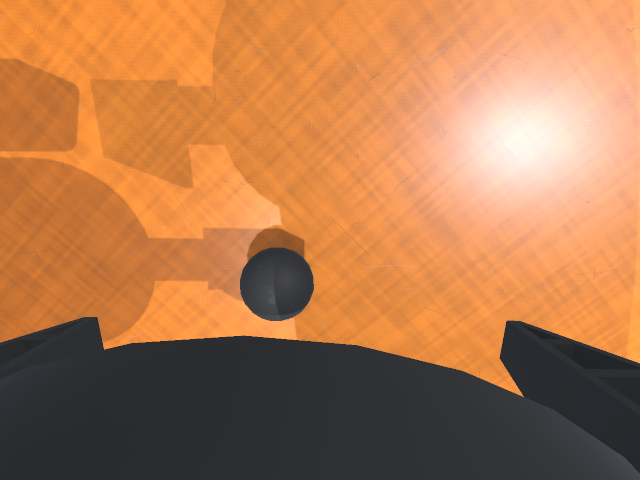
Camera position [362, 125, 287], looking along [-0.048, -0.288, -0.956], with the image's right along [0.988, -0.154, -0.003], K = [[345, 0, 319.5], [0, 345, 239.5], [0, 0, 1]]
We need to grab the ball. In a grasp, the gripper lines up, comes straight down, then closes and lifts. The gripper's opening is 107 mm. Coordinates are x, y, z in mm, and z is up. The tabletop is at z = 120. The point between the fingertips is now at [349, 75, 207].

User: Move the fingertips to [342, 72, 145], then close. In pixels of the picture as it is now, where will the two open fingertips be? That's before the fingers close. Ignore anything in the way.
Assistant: [172, 266] and [416, 268]

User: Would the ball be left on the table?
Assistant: Yes.

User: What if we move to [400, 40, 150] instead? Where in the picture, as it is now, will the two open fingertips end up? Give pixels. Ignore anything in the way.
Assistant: [314, 316] and [554, 318]

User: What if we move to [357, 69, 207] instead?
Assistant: [136, 348] and [532, 352]

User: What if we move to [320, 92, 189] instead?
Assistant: [26, 268] and [376, 271]

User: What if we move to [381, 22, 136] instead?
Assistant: [283, 339] and [496, 341]

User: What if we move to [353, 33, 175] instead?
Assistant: [195, 381] and [470, 383]

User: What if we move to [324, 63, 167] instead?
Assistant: [109, 313] and [384, 315]

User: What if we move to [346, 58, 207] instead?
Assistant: [110, 387] and [492, 391]
